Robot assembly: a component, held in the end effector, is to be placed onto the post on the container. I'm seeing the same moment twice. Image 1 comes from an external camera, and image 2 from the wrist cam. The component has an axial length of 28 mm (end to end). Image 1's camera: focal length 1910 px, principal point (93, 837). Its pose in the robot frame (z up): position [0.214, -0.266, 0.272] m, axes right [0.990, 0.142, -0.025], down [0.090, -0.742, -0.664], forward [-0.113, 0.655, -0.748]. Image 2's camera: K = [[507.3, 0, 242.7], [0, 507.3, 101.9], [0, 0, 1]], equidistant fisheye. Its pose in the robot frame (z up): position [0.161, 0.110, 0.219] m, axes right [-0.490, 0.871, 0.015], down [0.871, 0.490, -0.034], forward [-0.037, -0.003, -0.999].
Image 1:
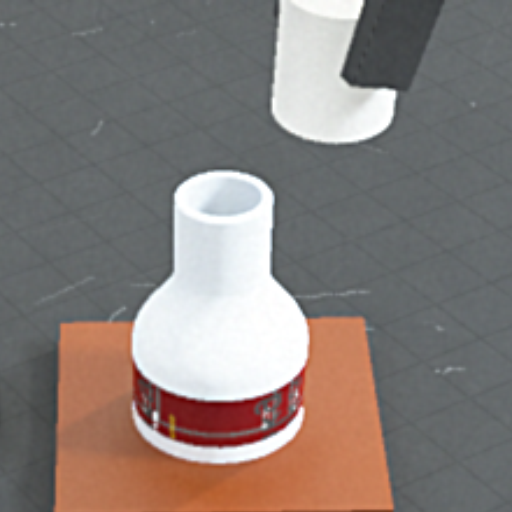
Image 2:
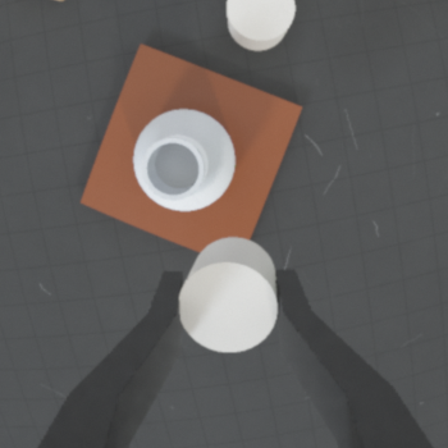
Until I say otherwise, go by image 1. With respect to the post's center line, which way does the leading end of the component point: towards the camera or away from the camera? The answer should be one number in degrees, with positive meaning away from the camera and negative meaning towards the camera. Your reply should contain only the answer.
3

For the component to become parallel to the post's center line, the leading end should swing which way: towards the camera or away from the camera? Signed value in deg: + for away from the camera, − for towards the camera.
-3

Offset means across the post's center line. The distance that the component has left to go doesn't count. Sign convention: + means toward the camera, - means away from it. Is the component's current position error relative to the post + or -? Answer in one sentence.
The error is -.

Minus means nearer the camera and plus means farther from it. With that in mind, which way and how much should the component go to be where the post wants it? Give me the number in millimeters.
-32.4 mm
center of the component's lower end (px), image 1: (331, 110)
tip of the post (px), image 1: (223, 196)
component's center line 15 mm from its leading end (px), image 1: (338, 45)
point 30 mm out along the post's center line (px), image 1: (227, 57)
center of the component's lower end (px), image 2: (234, 276)
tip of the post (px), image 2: (172, 169)
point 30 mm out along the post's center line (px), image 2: (158, 180)
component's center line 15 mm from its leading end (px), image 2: (230, 292)
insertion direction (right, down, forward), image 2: [-0.02, 0.03, 1.00]
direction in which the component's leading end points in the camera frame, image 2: [0.05, 0.03, 1.00]
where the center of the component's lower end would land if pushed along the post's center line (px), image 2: (234, 274)
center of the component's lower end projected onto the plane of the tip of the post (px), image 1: (330, 121)
